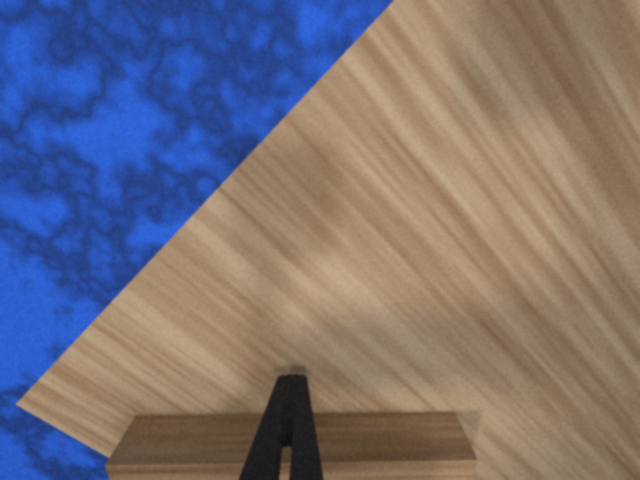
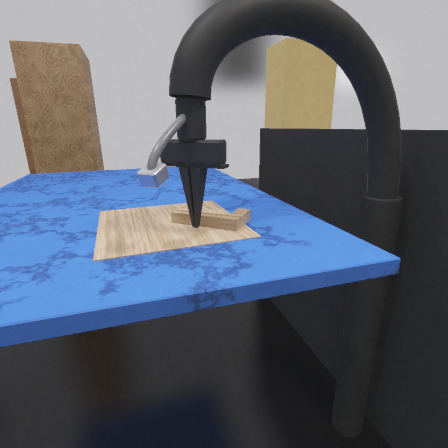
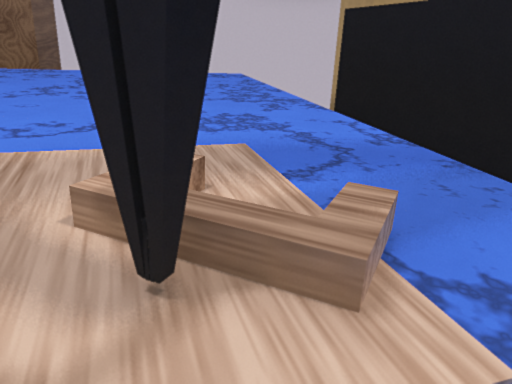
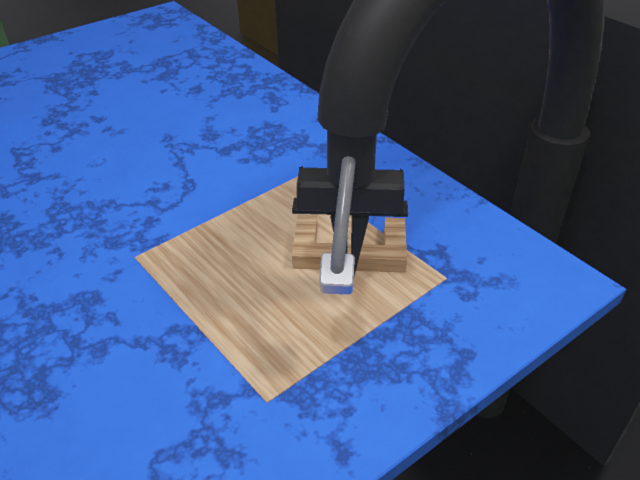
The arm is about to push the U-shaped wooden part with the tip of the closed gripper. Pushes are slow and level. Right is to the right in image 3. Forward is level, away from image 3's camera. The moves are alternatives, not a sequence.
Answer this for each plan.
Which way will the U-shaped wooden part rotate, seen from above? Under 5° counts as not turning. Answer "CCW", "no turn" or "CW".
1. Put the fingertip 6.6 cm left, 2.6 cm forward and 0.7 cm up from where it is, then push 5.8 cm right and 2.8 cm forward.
CW
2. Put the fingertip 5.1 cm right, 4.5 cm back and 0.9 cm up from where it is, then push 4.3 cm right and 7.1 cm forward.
CCW
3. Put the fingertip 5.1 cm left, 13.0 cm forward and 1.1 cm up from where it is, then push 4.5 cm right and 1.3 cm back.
CW
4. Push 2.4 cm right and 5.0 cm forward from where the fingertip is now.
no turn
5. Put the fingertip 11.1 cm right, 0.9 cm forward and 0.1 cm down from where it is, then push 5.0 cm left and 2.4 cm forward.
no turn
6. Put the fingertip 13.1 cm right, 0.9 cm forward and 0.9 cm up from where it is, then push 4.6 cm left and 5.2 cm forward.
CCW
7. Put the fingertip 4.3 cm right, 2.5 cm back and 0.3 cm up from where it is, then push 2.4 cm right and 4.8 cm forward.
CCW
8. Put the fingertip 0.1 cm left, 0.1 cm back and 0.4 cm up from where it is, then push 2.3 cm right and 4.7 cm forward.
no turn
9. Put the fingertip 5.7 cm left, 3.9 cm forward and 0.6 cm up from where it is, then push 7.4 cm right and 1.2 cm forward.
CW
